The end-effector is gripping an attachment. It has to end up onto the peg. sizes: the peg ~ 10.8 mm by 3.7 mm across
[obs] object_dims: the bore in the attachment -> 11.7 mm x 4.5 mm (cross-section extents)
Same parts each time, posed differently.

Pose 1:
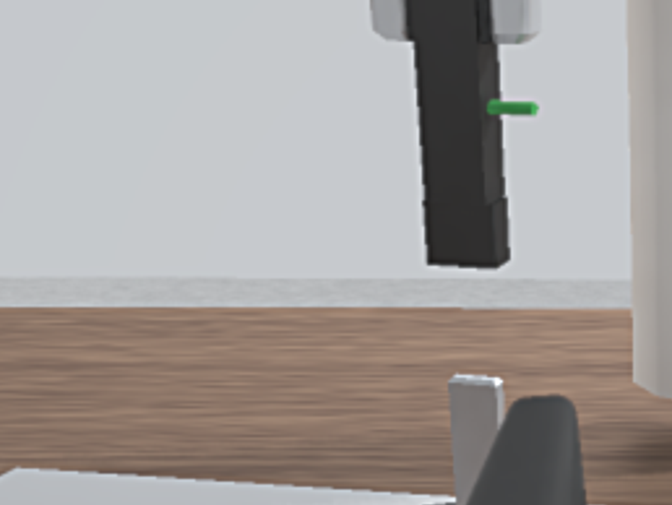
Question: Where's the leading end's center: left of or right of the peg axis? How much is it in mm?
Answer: 0.0 mm
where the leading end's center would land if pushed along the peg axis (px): [475, 377]

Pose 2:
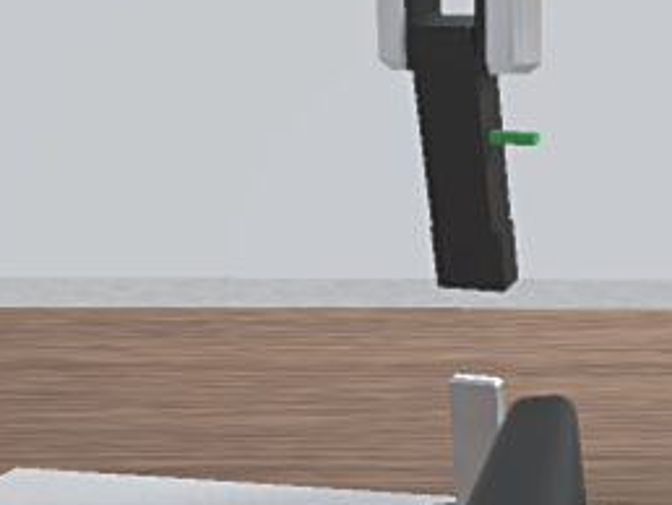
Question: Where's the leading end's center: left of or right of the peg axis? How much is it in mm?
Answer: right, 1.7 mm
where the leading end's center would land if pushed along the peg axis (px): [483, 370]

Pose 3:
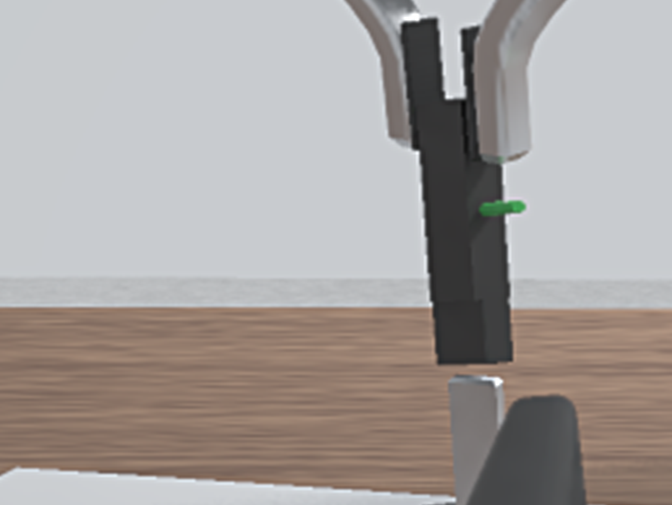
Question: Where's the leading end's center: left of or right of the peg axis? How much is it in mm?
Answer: right, 0.1 mm
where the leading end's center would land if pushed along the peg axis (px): [475, 377]

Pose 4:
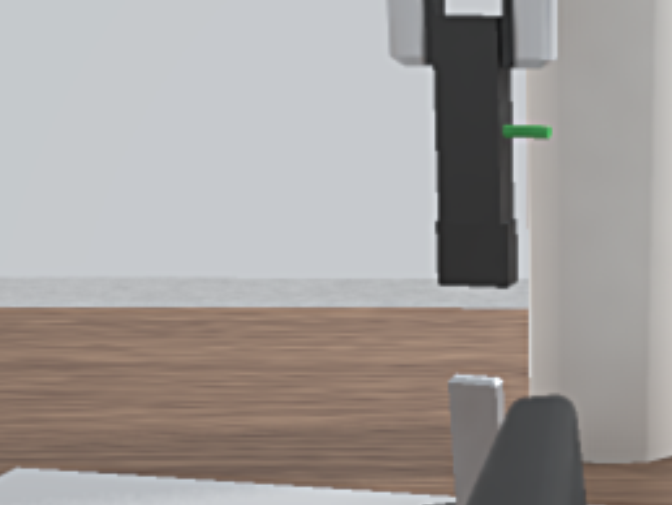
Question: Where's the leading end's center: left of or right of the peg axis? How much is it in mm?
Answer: right, 1.7 mm
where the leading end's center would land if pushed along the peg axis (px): [482, 370]

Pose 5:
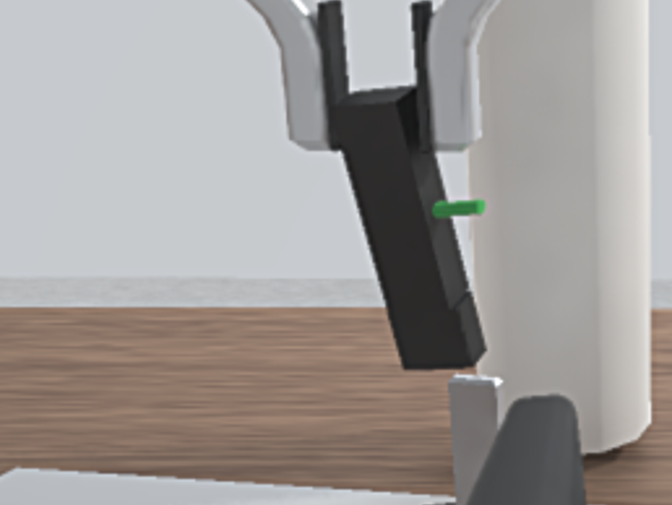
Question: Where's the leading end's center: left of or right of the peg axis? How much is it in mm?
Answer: left, 5.8 mm
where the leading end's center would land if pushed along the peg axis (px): [447, 399]

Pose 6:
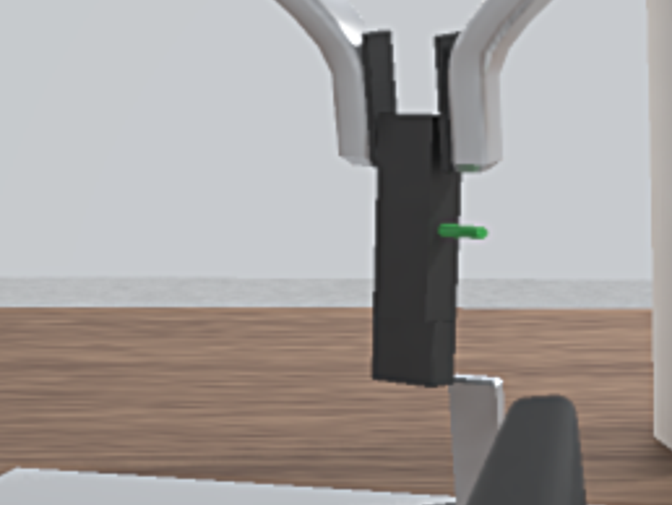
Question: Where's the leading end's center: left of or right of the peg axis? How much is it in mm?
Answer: left, 12.8 mm
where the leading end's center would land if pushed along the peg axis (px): [413, 387]

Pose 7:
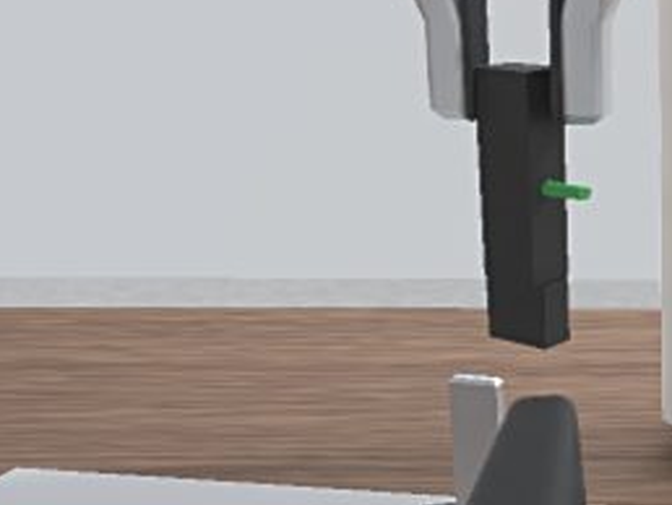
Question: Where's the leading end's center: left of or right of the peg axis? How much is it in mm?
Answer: right, 11.4 mm
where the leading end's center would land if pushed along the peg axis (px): [531, 388]
